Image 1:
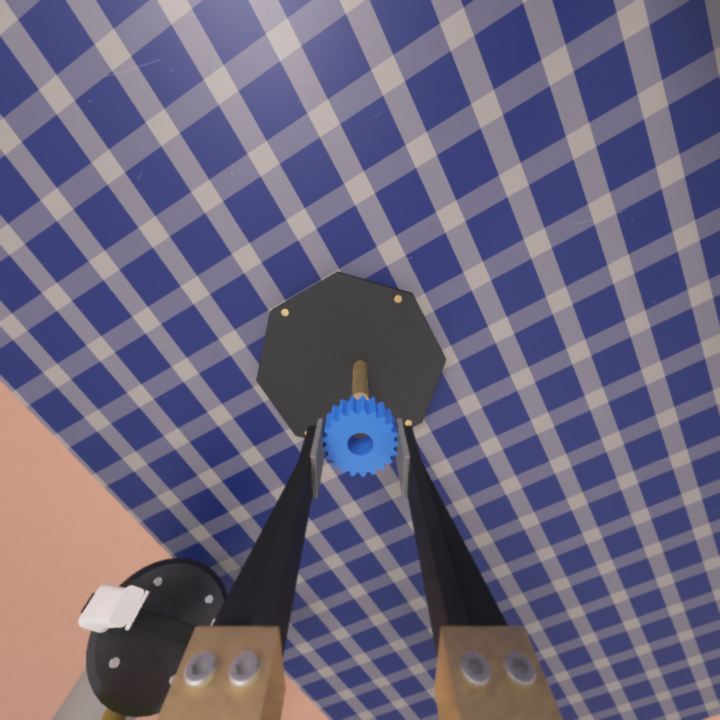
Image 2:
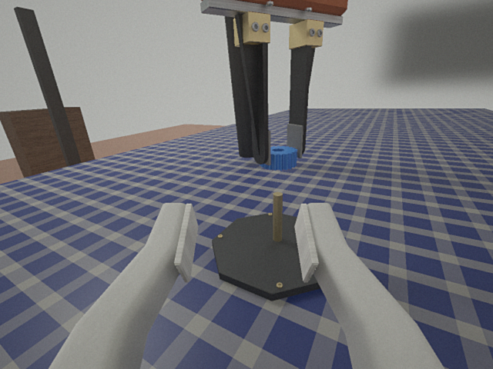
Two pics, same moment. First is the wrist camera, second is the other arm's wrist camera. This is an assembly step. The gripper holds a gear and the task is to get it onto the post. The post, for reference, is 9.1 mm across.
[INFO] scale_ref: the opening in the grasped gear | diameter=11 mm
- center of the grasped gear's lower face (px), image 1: (360, 427)
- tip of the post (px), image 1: (360, 400)
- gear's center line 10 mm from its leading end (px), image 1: (360, 439)
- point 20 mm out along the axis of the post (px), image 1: (360, 418)
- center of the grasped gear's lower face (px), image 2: (278, 164)
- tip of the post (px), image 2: (277, 193)
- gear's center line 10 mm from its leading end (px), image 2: (278, 154)
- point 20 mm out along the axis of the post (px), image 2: (278, 174)
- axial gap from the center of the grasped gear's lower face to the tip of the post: 28.9 mm
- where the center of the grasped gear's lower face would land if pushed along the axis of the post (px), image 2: (277, 193)
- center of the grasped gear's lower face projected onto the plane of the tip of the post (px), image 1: (360, 400)
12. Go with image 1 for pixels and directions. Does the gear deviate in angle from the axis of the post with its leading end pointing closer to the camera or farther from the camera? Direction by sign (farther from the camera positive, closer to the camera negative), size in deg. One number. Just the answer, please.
0
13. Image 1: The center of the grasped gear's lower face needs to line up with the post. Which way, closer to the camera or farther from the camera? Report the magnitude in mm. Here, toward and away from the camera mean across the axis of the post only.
0.0 mm
